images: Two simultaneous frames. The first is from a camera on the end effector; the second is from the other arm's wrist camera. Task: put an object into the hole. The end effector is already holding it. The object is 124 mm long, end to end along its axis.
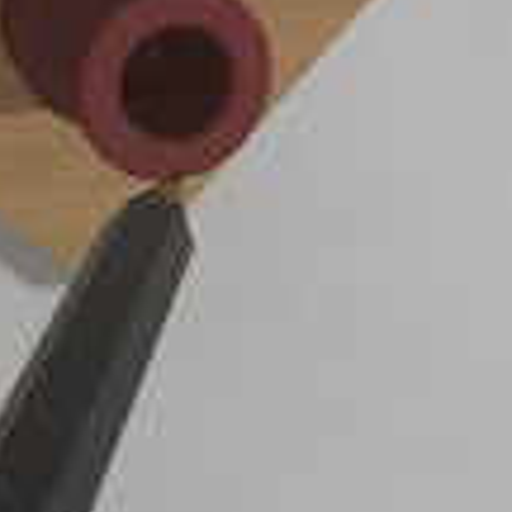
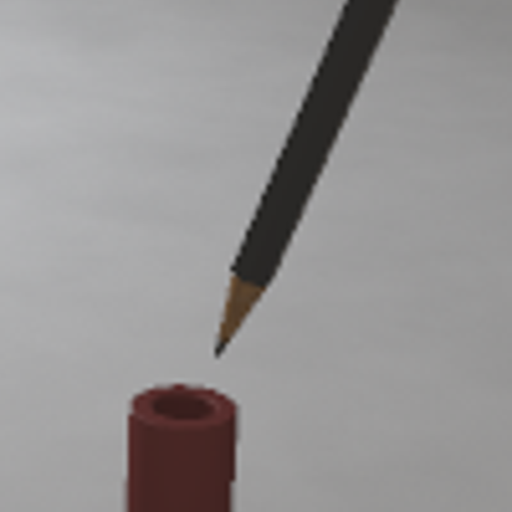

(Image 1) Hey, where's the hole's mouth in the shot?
x=175, y=85
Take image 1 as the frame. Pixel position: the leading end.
x=177, y=175
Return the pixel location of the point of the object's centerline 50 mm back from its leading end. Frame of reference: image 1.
x=82, y=376
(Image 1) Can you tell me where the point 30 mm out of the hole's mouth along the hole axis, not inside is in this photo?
x=262, y=169
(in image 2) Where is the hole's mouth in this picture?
x=184, y=405
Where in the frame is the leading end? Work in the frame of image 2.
x=216, y=357
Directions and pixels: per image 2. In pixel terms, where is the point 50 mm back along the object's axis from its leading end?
x=319, y=121
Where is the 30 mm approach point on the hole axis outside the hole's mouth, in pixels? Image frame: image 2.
x=193, y=245
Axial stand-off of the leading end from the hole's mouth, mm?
7.8 mm
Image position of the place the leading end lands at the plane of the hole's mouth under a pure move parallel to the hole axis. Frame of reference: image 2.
x=213, y=397
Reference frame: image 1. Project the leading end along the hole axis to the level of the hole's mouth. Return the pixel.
x=158, y=153
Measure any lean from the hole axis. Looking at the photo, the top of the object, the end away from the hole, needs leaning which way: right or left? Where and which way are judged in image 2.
left
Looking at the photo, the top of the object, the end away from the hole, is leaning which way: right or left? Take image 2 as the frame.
right
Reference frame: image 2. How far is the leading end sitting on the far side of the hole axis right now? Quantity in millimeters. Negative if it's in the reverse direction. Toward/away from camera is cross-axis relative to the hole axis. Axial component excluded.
+4.5
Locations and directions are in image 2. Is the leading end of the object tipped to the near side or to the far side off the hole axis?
Far side
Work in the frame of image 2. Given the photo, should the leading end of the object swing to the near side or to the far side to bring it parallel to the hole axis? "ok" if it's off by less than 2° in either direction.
Near side
